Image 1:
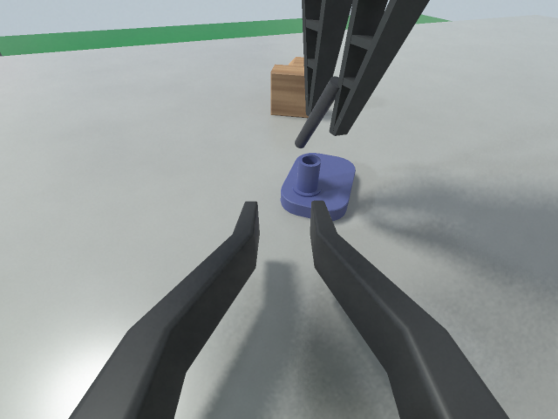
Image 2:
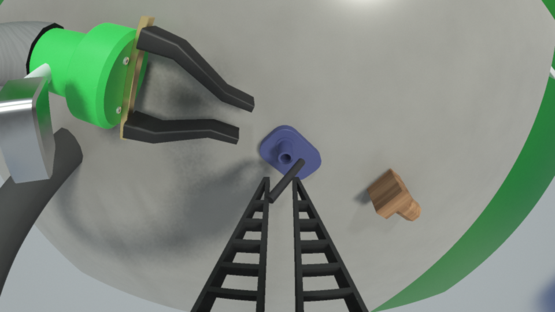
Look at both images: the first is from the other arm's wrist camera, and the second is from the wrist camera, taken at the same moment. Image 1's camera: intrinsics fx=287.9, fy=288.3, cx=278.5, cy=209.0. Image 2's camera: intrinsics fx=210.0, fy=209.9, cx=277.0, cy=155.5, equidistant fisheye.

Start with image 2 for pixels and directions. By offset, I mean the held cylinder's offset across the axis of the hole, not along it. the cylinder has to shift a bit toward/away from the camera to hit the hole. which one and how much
toward, 1.9 mm
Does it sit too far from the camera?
Yes.
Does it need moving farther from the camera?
No.
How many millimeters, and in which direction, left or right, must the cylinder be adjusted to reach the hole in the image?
11.3 mm, left
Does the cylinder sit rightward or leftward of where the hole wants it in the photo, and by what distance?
Rightward, 11.3 mm
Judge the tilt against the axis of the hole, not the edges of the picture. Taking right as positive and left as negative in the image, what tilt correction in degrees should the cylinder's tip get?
-30°
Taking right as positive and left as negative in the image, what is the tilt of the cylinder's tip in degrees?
30°
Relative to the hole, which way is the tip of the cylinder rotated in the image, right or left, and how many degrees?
Right, 30 degrees
